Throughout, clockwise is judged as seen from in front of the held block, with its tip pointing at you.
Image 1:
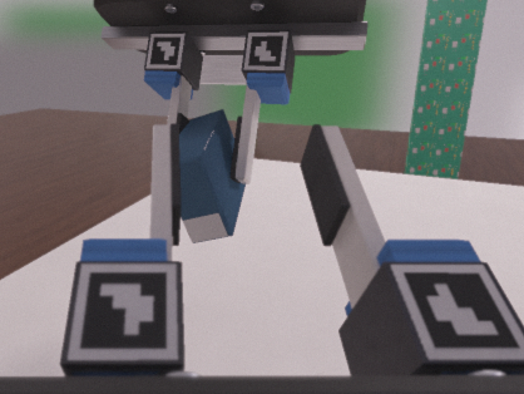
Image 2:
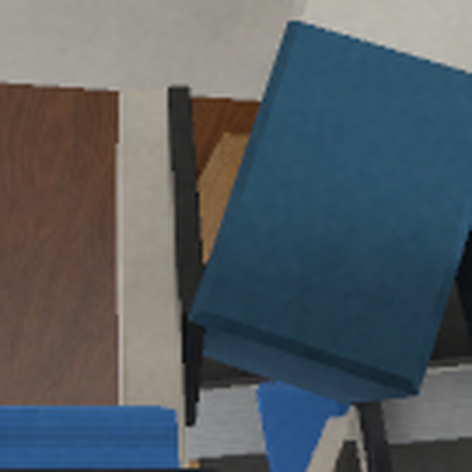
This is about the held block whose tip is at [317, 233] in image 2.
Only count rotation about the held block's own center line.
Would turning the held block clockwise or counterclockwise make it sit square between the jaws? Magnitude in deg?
Clockwise, 19°
